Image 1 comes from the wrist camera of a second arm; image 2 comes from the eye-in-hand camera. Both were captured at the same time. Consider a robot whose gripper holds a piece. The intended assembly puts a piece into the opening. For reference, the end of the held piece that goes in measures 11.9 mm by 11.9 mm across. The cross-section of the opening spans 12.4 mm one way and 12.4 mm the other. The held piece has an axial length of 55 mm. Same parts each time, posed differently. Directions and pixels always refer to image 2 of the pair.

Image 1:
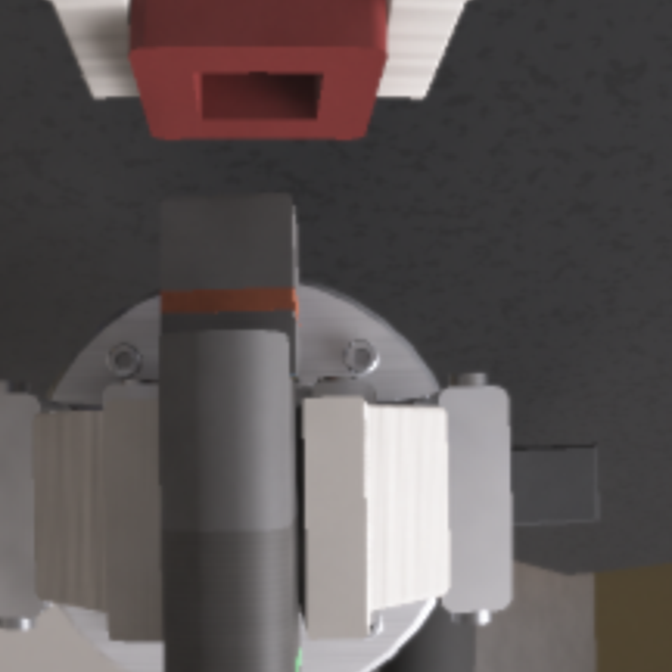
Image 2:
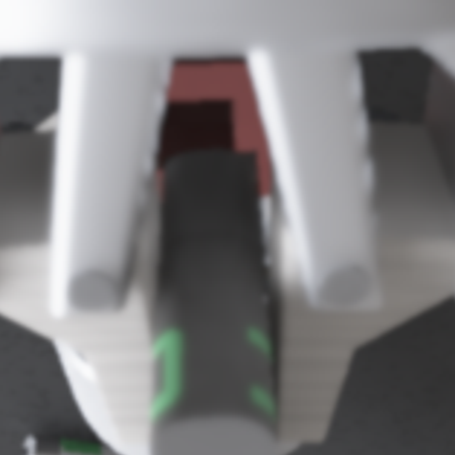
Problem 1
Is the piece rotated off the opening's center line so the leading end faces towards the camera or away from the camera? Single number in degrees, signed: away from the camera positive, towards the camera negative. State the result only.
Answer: 2
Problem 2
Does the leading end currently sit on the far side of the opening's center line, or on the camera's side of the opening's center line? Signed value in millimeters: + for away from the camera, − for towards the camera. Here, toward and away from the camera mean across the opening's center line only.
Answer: 1.0
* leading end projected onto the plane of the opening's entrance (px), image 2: [212, 140]

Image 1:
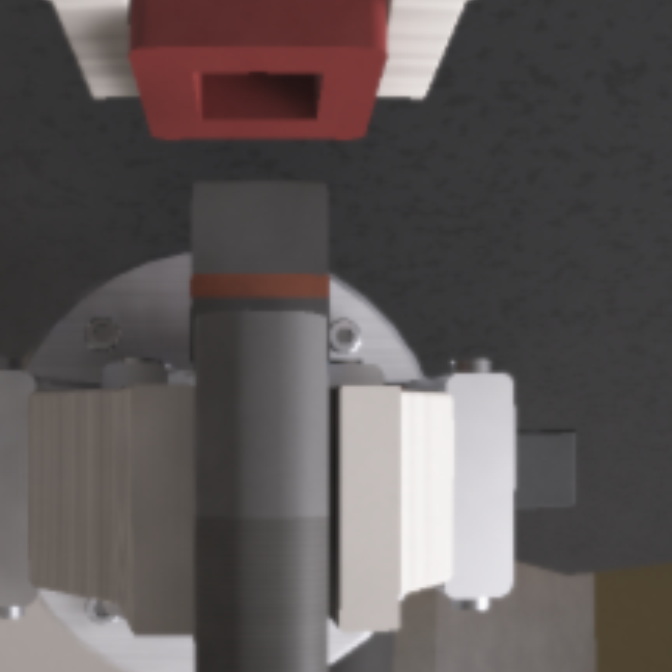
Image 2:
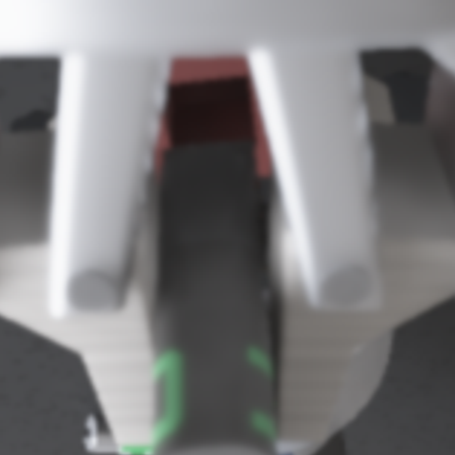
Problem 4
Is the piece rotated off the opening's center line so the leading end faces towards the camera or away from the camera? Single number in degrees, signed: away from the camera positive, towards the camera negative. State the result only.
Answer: 0
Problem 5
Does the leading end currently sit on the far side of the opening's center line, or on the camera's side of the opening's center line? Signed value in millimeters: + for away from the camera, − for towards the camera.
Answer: 2.6
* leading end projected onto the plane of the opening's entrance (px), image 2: [210, 130]
